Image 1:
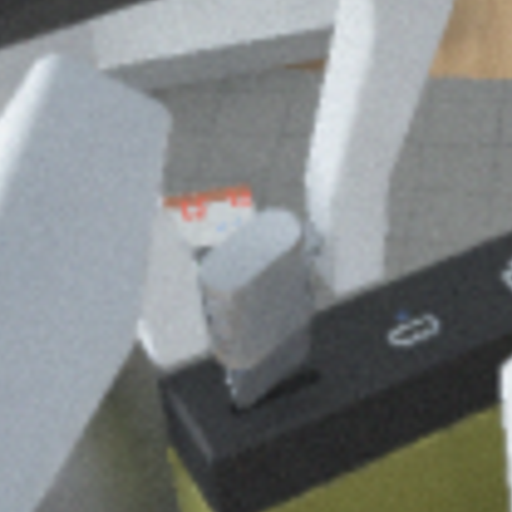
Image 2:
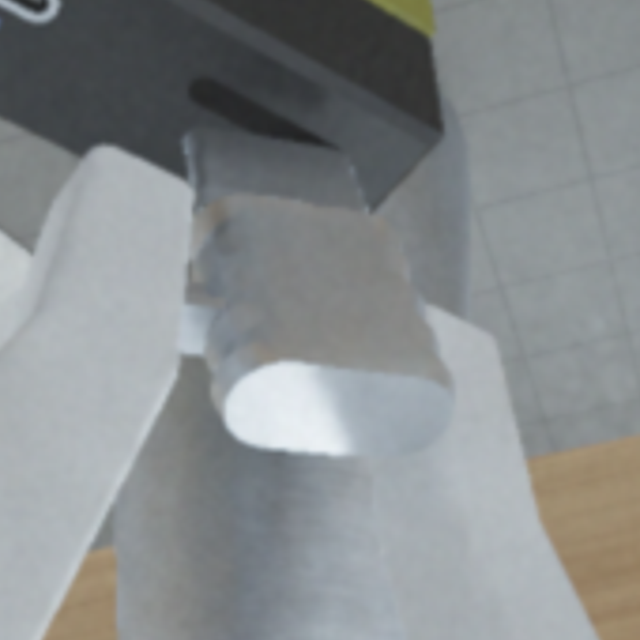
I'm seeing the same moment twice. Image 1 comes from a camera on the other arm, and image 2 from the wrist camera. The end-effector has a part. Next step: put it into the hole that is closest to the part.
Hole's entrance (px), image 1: (275, 391)
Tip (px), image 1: (273, 377)
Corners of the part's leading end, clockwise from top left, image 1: (234, 402), (301, 345), (310, 353), (244, 410)
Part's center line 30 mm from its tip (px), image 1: (256, 282)
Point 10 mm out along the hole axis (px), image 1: (270, 354)
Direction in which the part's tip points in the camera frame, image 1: [0.04, 0.58, 0.81]
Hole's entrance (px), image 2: (267, 125)
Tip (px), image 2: (267, 148)
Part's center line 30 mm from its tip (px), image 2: (320, 337)
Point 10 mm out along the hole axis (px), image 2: (266, 185)
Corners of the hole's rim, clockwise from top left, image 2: (200, 72), (349, 152), (330, 174), (182, 97)
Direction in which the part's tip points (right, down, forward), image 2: [-0.17, -0.63, 0.76]
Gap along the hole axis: 4.0 mm
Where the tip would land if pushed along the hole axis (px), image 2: (268, 125)
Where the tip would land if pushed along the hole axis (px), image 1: (275, 392)
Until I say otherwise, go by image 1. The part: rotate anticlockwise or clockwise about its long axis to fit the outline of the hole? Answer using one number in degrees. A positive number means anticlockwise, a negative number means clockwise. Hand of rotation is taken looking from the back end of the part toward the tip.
-16
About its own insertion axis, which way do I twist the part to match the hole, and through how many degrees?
Clockwise, through 16 degrees.
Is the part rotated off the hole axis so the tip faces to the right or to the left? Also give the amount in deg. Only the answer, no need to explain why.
Right, 2°
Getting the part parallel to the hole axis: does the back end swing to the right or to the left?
Right
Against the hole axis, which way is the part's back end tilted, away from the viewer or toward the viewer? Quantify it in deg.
Toward, 11°
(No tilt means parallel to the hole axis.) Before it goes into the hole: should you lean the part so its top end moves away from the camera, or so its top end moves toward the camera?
away
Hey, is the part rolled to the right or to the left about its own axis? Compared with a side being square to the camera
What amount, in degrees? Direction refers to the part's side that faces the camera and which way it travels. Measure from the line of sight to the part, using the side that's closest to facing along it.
Right, 35°
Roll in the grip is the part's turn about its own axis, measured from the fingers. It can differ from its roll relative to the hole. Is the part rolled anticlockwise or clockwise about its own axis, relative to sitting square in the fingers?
Anticlockwise
